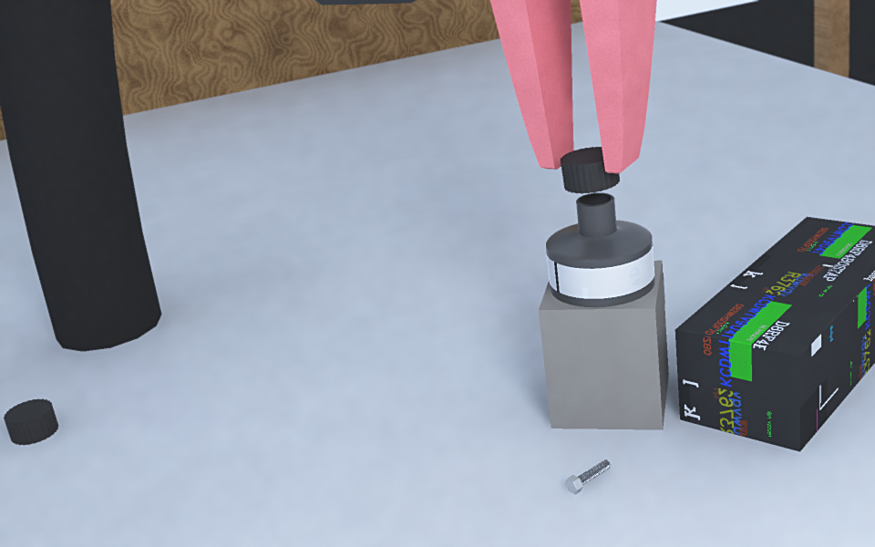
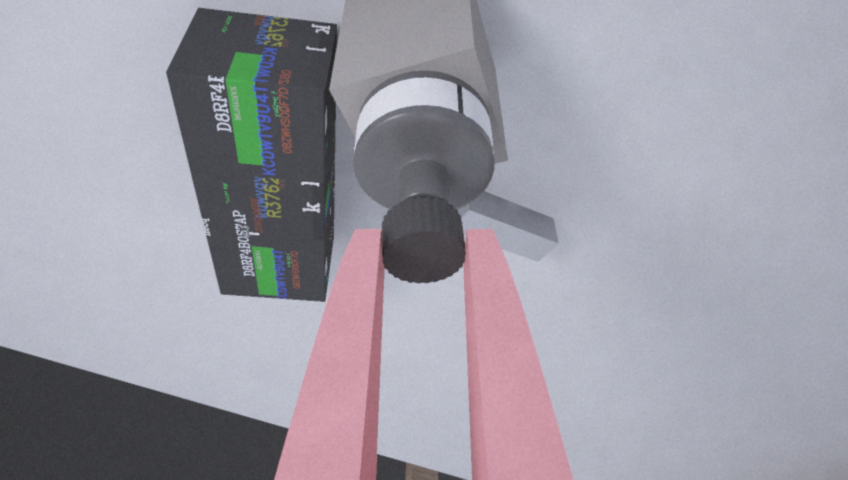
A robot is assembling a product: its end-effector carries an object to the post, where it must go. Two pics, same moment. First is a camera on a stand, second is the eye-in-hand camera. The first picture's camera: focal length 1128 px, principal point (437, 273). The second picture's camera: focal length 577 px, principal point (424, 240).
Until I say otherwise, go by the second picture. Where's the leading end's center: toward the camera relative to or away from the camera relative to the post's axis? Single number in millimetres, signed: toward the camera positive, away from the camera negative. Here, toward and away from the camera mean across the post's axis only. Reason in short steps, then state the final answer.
The second picture: leading end at (421, 225), post at (424, 211)
The first picture: leading end at (592, 183), post at (595, 199)
Let g be the gap along the axis, d the offset away from the second picture's camera, and s the offset to the right in the second picture
s ≈ -0.6 mm
In the second picture it looks 3.8 mm out along the axis: 0.73 g + 0.68 d = 3.8
In the first picture it looks 6.3 mm out along the axis: 0.94 g + 0.31 d + 0.16 s = 6.3
Solving: g = 7.7 mm, d = -2.7 mm
So: +2.7
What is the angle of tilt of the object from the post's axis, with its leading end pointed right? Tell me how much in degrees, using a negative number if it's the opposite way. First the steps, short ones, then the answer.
Leading end at (421, 225)
10 mm back along its center line: (423, 252)
If it were straight, that would be at (421, 252)
The difference has a component of 2.1 px right
At about 3.69 px/mm, that's 2.1 / 3.69 = 0.6 mm
Its back end leans asin(0.6 / 10) = 3° that way, so its leading end points left
So: -3
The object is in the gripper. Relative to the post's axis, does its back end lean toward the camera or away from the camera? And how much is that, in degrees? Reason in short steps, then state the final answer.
If it were straight, the object would be seen about 48° from end-on
It's seen about 48° from end-on
Its back end leans 48 - 48 = 0°
So: 0 degrees
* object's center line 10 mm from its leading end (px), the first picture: (588, 160)
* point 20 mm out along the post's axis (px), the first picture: (591, 153)
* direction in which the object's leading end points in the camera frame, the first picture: [0.18, 0.91, 0.37]
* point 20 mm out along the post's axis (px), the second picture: (424, 265)
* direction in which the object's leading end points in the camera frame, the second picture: [-0.06, -0.76, 0.65]
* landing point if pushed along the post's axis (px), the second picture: (422, 204)
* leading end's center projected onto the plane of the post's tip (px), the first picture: (593, 201)
